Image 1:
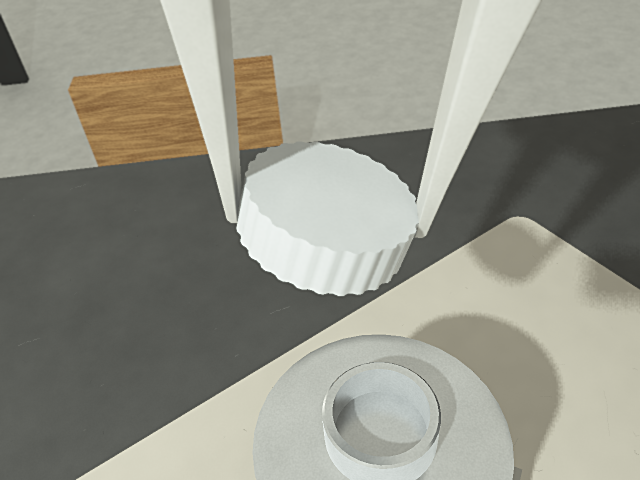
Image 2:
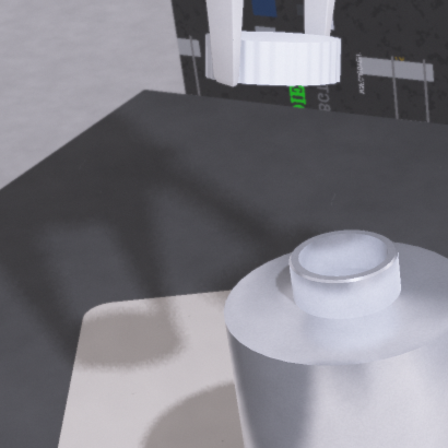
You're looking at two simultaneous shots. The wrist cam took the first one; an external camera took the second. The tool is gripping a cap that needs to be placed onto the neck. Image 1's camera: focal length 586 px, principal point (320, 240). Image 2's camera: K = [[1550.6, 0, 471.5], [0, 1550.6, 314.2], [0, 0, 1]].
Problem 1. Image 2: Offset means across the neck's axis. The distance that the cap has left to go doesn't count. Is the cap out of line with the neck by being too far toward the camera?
Yes

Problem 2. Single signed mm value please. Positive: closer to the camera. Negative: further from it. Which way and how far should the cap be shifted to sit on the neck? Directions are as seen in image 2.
-6.4

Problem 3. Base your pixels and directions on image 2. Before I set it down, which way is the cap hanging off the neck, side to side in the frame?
Left

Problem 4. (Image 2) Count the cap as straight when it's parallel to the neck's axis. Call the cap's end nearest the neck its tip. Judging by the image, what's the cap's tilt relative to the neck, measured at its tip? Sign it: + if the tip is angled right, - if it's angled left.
-7.7°

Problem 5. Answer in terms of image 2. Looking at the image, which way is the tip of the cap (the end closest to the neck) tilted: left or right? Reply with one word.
left

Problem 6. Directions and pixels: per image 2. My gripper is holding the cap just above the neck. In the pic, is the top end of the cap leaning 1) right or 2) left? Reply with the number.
1

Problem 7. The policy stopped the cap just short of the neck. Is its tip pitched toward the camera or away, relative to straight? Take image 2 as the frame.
Its tip is pitched toward the camera.

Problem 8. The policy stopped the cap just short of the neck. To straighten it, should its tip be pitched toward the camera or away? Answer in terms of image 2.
Its tip should be pitched away from the camera.

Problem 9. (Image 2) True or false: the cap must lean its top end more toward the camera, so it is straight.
True
